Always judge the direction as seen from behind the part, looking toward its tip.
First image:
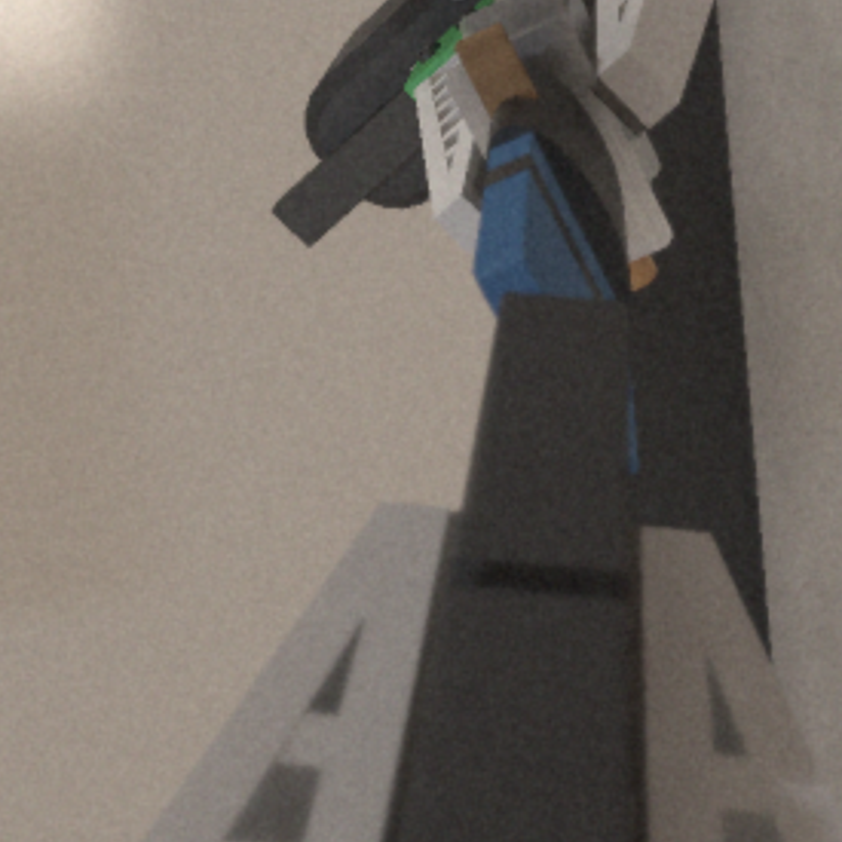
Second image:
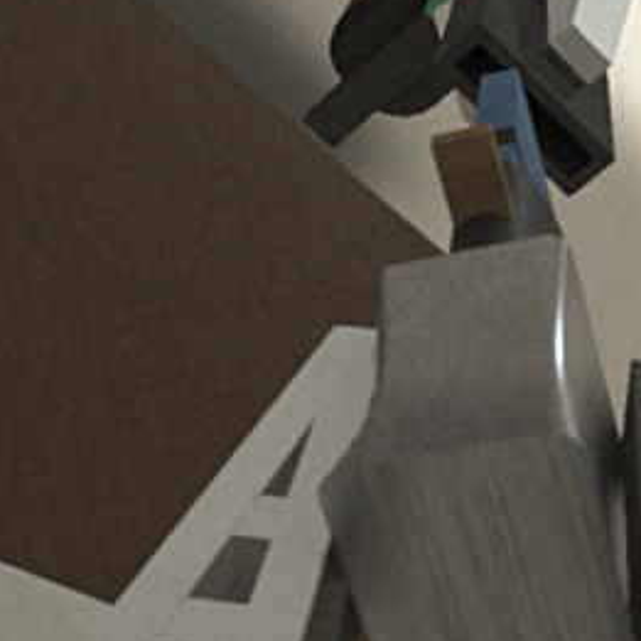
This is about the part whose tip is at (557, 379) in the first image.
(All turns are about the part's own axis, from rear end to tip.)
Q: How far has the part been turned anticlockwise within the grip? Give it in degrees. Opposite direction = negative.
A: 18

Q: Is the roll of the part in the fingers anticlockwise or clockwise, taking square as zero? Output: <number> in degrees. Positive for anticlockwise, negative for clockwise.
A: 18
